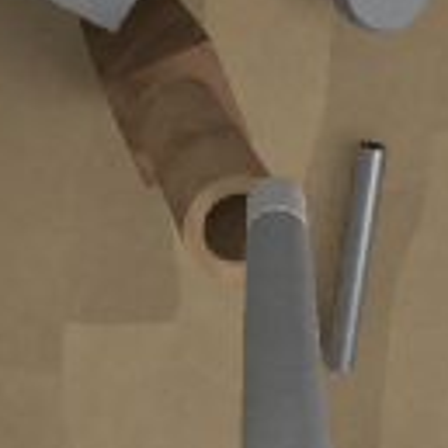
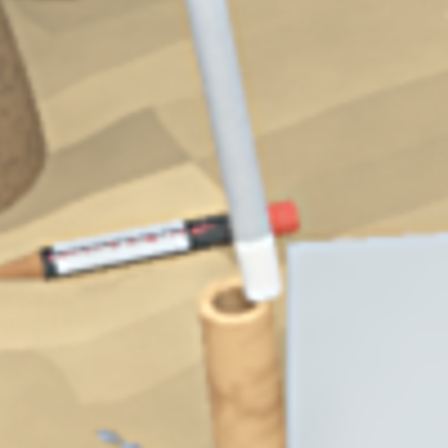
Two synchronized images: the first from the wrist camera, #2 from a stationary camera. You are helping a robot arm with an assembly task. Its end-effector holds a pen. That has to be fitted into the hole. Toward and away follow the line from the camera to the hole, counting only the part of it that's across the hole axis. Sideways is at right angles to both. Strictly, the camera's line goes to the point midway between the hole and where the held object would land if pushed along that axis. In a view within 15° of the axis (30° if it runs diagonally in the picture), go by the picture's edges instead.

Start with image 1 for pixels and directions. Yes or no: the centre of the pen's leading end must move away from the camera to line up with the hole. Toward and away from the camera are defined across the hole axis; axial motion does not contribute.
Yes
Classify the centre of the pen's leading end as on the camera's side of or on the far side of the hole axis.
Camera's side
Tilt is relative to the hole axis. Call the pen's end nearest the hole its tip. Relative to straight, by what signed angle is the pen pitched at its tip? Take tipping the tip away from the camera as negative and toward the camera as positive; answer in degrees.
-6°
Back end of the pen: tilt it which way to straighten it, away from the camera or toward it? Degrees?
Away from the camera, 6°
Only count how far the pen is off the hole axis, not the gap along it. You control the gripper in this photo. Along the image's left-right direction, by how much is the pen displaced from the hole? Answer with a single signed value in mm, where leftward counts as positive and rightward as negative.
-6.1 mm
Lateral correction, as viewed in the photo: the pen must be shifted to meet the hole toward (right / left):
Left
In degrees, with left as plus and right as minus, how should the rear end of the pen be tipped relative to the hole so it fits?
-10°
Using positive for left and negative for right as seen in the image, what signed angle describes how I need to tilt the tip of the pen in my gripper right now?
10°
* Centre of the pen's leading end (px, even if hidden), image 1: (275, 200)
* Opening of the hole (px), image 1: (239, 229)
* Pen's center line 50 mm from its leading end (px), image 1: (283, 383)
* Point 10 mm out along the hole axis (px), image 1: (254, 258)
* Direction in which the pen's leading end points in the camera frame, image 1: [-0.08, -0.36, 0.93]
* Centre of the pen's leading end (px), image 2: (264, 294)
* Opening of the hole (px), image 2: (235, 299)
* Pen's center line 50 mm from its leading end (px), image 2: (219, 69)
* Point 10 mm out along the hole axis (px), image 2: (230, 259)
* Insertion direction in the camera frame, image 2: [0.05, 0.83, 0.55]
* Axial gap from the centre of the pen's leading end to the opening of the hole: 1.8 mm
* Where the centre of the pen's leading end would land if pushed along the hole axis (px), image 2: (265, 302)
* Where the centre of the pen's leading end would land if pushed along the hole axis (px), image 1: (272, 196)
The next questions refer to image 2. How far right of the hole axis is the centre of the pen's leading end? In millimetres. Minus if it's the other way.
6.0
